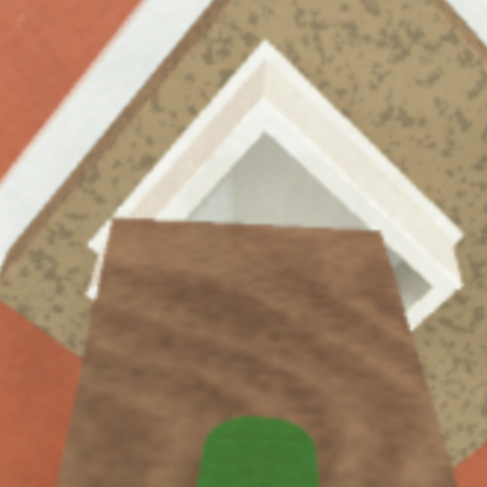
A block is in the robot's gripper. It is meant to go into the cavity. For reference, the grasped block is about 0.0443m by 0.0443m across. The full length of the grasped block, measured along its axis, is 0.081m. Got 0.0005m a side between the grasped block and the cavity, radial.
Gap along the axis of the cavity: 28.6 mm

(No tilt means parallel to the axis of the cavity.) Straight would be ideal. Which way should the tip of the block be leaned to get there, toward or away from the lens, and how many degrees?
Toward the lens, 4°

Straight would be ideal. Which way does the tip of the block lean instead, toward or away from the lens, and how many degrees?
Away from the lens, 4°
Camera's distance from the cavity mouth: 22.9 cm
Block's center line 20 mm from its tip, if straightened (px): [241, 405]
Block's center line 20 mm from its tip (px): [247, 399]

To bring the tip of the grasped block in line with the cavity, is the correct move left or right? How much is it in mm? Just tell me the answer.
Right, 5.2 mm

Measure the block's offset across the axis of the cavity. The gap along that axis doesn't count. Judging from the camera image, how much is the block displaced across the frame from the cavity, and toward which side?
5.2 mm toward the left
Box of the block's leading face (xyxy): [118, 221, 374, 447]
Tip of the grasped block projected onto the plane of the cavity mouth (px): [250, 269]

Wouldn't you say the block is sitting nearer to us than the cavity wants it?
Yes
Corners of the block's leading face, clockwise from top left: [118, 221], [374, 233], [352, 447], [128, 442]
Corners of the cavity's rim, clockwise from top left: [265, 129], [434, 287], [283, 424], [114, 295]
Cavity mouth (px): [275, 291]
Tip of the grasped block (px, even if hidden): [245, 343]

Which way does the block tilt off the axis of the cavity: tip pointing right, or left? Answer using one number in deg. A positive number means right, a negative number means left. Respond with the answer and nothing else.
-3

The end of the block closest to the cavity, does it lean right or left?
It leans left.
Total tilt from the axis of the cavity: 5°
